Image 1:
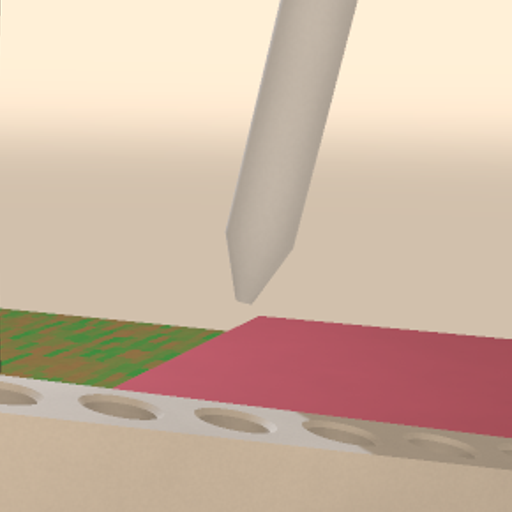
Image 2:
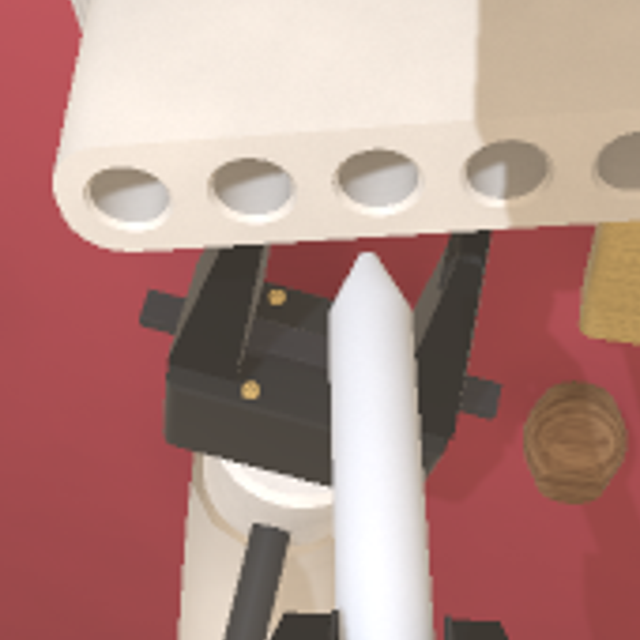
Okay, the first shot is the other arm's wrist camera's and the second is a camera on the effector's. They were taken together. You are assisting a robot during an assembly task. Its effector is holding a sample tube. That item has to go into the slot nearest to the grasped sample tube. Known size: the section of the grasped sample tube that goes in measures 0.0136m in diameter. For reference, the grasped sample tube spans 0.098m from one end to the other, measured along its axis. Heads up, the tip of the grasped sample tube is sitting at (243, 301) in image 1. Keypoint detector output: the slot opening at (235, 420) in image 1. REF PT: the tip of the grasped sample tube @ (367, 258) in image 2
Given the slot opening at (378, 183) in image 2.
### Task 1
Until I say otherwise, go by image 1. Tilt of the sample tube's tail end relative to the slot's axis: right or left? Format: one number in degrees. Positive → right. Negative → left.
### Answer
+3

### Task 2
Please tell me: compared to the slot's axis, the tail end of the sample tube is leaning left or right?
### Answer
right

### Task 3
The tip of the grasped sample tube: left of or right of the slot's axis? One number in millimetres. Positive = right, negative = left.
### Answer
-3

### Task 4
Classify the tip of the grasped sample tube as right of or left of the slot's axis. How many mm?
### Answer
left, 3 mm

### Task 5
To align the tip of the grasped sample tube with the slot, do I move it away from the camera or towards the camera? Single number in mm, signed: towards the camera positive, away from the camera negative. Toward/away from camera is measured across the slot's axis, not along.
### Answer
+5

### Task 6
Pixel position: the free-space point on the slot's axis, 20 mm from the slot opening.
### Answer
(255, 321)

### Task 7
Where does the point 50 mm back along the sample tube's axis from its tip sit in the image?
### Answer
(310, 33)

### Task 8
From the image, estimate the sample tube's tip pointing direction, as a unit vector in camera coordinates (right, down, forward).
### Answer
[-0.23, 0.92, 0.31]

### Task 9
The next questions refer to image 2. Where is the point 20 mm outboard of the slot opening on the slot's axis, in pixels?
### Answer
(378, 266)

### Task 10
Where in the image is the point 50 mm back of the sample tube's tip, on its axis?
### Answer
(379, 520)

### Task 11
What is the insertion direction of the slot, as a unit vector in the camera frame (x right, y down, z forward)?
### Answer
[0.02, -0.83, 0.56]

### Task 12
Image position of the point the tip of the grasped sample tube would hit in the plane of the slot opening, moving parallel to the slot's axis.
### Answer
(368, 163)

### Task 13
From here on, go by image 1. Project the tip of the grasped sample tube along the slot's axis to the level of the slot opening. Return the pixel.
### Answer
(221, 412)
